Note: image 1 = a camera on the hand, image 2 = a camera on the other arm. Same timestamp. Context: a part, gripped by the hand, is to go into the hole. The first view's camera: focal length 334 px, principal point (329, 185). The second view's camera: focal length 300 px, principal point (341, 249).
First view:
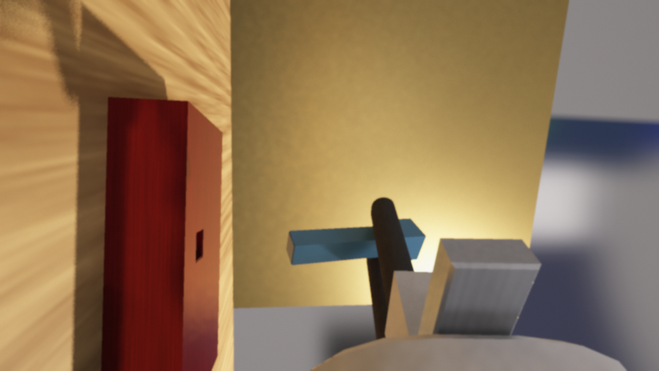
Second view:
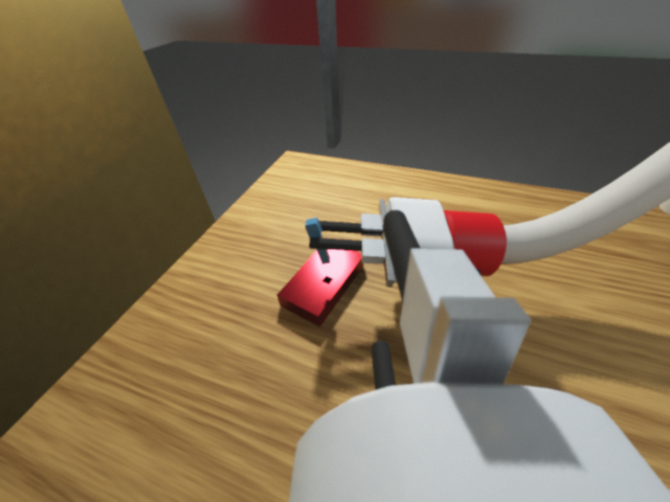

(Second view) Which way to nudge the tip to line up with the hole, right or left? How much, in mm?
Left, 1.1 mm
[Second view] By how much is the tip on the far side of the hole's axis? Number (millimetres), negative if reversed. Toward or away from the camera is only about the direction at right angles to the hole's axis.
0.3
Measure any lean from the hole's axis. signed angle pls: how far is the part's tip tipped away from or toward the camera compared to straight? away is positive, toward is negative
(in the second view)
-7°
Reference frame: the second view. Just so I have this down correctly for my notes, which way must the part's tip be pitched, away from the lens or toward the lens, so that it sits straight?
Away
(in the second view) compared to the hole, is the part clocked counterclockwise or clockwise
counterclockwise
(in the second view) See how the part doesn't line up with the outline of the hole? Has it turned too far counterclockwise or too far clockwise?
counterclockwise
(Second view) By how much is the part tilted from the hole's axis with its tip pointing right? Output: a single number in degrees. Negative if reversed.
12
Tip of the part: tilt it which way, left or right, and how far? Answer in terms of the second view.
12° to the left
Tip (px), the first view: (289, 247)
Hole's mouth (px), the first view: (199, 245)
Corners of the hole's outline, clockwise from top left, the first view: (196, 233), (203, 230), (202, 256), (195, 262)
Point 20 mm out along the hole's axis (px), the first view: (258, 245)
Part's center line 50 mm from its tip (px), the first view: (407, 239)
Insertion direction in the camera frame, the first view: [-0.99, -0.02, -0.13]
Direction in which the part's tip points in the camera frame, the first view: [-0.93, 0.00, -0.36]
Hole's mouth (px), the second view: (327, 280)
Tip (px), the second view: (326, 261)
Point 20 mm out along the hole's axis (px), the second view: (326, 268)
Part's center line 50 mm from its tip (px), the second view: (312, 224)
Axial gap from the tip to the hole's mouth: 31.1 mm
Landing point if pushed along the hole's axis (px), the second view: (328, 279)
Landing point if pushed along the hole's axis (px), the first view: (199, 248)
